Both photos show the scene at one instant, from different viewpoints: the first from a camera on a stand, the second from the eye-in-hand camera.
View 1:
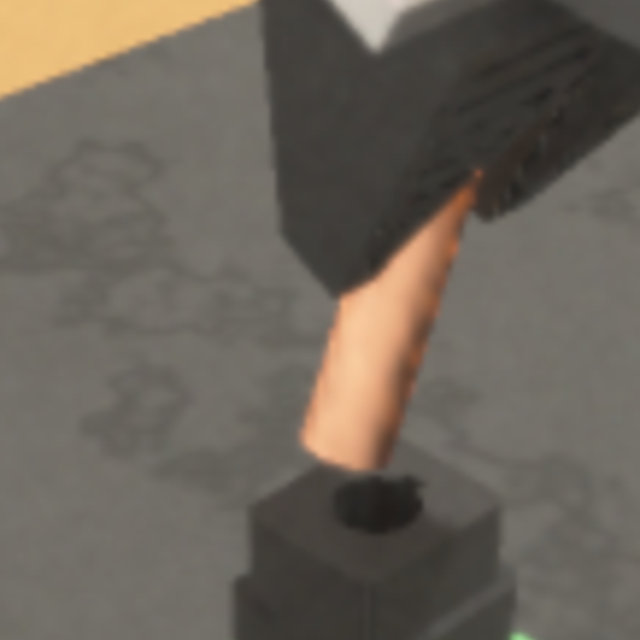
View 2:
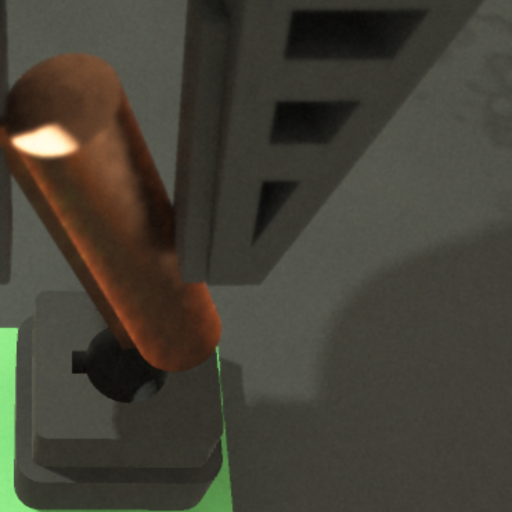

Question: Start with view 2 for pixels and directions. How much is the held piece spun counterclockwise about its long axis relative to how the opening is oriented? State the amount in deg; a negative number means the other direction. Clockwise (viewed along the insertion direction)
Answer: 0
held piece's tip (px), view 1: (345, 449)
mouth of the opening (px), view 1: (375, 504)
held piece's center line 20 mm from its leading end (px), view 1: (399, 275)
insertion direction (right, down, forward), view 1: [-0.03, 0.72, 0.69]
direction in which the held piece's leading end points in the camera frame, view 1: [-0.30, 0.84, 0.46]
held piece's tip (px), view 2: (178, 331)
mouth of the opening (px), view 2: (126, 362)
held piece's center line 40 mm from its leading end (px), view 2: (73, 127)
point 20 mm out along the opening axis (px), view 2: (148, 288)
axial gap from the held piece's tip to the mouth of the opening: 9.8 mm
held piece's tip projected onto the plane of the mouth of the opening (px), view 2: (165, 364)
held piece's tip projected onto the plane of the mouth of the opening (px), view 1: (344, 522)
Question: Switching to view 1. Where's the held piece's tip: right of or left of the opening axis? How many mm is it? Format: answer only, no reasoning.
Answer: left, 3.3 mm
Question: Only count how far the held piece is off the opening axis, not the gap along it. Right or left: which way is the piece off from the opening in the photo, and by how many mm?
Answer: Left, 3.3 mm
